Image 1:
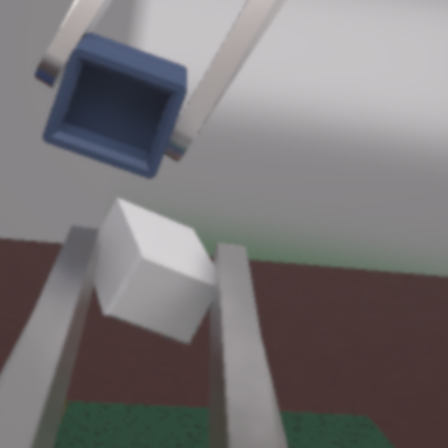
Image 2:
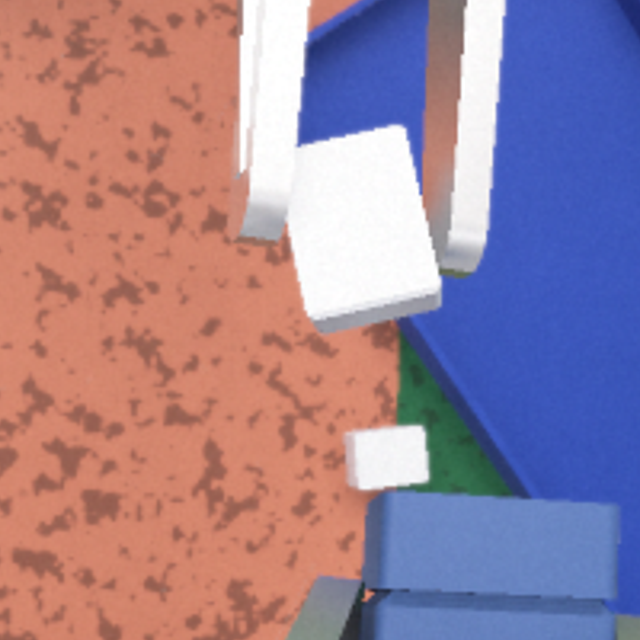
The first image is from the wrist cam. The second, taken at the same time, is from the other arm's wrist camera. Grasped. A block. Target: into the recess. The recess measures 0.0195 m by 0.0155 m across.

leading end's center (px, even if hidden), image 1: [138, 240]
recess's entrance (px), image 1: [114, 114]
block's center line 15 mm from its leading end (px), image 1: [157, 281]
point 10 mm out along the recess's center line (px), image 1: [109, 126]
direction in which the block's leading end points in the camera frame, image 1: [-0.26, -0.26, 0.93]
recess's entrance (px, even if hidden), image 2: [487, 504]
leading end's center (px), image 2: [378, 314]
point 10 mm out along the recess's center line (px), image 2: [491, 416]
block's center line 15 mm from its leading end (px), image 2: [352, 199]
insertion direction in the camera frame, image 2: [-0.04, 0.98, -0.20]
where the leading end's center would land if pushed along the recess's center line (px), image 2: [365, 507]
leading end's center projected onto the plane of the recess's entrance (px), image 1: [145, 197]
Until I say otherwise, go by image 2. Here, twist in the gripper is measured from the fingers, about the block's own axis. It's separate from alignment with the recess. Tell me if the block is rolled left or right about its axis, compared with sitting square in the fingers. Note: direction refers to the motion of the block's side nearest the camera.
left
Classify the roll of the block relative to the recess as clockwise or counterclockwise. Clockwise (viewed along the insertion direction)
clockwise
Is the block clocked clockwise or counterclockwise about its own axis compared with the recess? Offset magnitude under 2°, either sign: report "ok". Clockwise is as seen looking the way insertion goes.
clockwise
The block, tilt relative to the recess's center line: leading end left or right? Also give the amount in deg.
16° right
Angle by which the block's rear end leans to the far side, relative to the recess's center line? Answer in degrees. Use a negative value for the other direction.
-2
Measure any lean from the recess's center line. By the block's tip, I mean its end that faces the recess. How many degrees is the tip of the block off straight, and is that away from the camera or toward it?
2°, away from the camera
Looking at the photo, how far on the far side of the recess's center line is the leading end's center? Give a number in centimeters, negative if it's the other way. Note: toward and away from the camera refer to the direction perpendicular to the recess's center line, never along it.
+1.30
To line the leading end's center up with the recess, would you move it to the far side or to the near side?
near side
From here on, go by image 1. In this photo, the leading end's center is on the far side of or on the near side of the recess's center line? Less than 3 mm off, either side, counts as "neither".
far side
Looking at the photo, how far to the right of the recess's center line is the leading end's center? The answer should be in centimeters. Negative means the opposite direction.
+1.06
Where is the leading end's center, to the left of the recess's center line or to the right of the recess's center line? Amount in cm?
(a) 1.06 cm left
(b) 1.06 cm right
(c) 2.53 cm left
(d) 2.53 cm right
b
